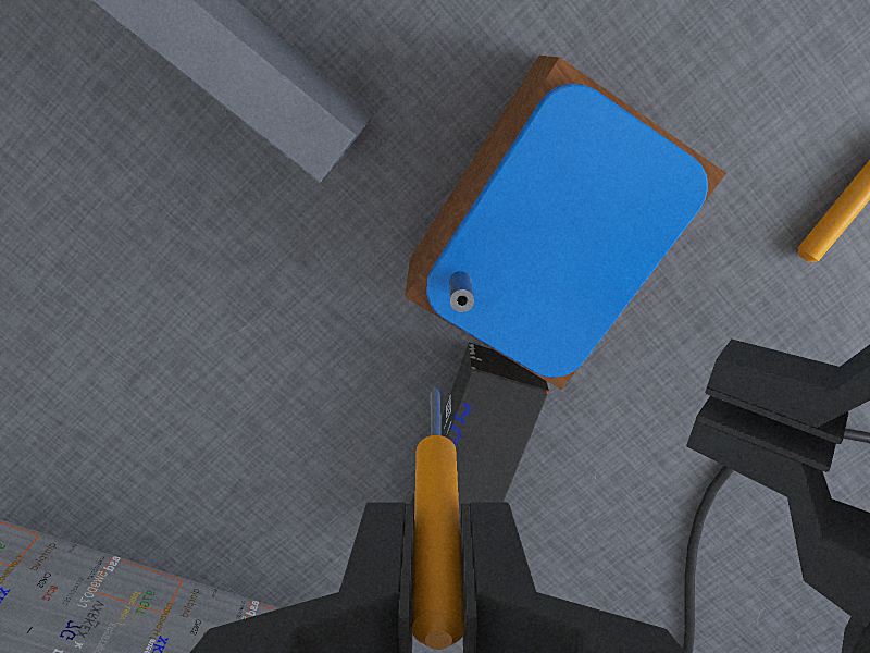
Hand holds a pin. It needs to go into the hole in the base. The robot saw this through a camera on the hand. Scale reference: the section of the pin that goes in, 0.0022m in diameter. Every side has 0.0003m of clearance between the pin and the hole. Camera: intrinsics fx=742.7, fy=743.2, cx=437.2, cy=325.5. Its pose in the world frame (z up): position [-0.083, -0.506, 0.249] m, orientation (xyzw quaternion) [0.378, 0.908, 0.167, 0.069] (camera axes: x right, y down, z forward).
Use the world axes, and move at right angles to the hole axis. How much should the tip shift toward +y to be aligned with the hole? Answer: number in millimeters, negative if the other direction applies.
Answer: -2.5
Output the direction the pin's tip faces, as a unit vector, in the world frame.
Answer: [-0.08, -0.09, -0.99]
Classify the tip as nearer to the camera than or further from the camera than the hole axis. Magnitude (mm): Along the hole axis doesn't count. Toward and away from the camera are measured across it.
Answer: Further, 10.2 mm
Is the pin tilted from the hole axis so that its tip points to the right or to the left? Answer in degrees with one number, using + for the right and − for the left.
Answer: 0
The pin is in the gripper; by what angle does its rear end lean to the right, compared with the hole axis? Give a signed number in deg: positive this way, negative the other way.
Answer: 0
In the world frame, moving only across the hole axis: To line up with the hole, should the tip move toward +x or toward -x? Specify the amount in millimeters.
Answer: -x, 12.4 mm
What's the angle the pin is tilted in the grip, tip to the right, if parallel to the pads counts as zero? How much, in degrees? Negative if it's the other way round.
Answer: -1
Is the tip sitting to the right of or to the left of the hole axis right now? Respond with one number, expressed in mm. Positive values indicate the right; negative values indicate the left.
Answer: -7.5
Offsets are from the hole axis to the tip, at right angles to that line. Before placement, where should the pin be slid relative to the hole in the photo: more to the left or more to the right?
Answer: It should be slid more to the right.
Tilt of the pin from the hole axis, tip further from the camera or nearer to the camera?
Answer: Nearer
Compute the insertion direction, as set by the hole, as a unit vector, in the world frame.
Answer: [0.00, 0.00, -1.00]
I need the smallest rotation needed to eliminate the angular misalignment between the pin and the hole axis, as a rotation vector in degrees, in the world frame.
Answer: [5, -4, 0]
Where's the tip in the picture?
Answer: (435, 386)
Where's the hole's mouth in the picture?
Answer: (462, 300)
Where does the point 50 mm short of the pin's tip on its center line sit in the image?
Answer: (437, 543)
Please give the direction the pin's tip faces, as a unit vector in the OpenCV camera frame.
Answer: [-0.01, -0.46, 0.89]
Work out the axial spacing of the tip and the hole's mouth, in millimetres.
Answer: 30.1 mm
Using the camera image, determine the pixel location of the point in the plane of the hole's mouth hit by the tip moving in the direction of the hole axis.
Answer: (435, 338)
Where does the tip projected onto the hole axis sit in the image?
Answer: (466, 344)
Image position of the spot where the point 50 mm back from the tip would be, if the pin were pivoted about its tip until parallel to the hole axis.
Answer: (434, 515)
